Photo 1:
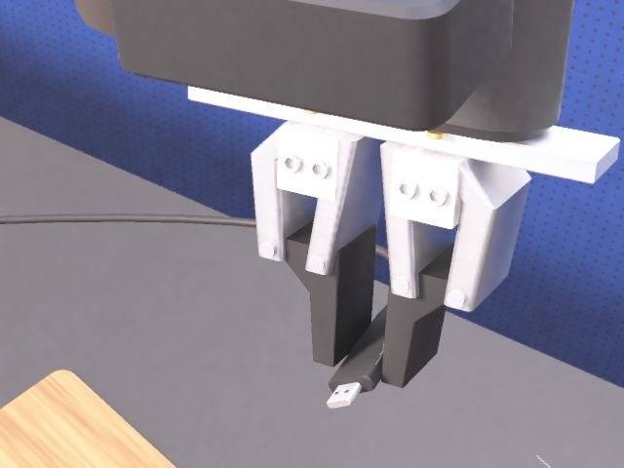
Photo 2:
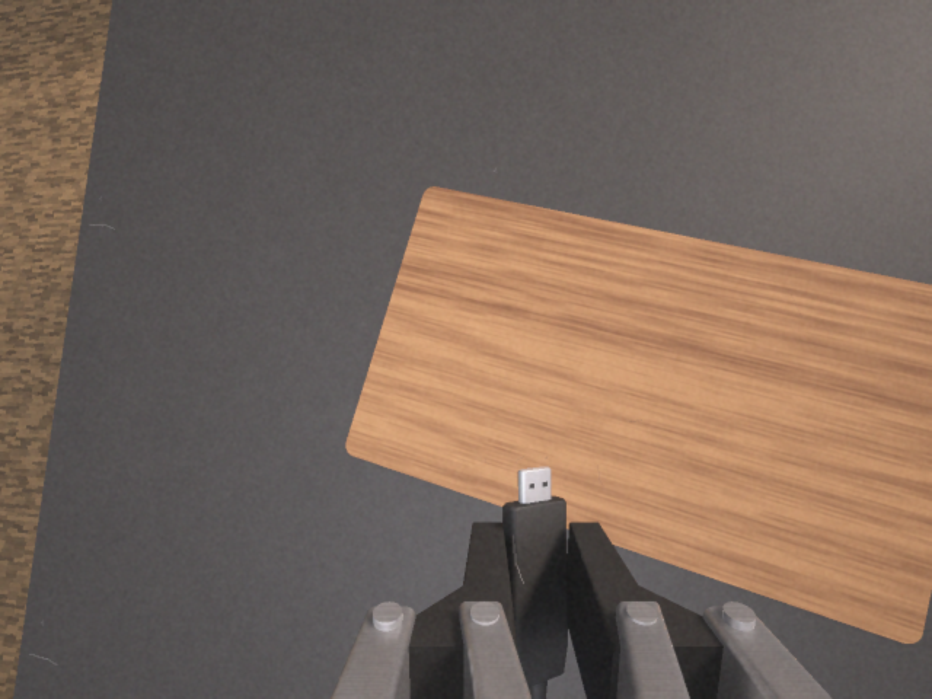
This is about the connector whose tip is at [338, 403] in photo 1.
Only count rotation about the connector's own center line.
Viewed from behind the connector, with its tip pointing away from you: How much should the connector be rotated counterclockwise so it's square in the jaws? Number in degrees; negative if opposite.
+30
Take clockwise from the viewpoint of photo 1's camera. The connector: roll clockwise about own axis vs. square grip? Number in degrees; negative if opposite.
-30
